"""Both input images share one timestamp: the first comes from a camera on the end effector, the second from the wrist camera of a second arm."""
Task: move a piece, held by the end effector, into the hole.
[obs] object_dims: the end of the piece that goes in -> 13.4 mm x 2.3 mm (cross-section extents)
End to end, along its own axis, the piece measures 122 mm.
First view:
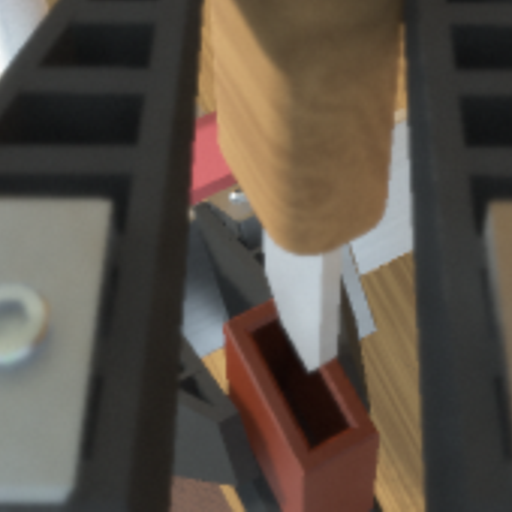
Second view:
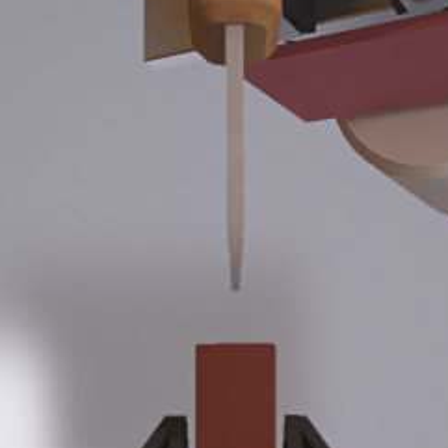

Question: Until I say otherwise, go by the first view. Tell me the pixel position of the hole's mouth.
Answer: [299, 376]

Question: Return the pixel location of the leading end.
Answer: [299, 344]

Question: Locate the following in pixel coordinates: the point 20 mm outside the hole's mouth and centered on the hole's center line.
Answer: [299, 293]

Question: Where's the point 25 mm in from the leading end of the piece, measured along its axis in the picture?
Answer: [300, 231]

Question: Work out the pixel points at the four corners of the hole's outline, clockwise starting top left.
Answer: [249, 330], [287, 310], [351, 424], [311, 447]

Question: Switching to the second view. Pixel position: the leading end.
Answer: [235, 288]

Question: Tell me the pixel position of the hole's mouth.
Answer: [235, 347]

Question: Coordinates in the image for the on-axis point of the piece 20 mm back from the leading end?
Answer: [235, 149]

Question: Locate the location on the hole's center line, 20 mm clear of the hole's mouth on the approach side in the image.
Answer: [234, 207]

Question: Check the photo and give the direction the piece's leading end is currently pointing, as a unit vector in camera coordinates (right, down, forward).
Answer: [0.00, 1.00, 0.00]

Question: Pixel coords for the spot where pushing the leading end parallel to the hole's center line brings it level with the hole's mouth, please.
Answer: [236, 347]

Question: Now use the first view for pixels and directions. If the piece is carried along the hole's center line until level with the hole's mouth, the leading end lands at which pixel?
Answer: [299, 377]

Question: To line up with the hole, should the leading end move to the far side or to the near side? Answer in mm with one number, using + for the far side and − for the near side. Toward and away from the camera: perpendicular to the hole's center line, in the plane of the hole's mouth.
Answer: 0.2
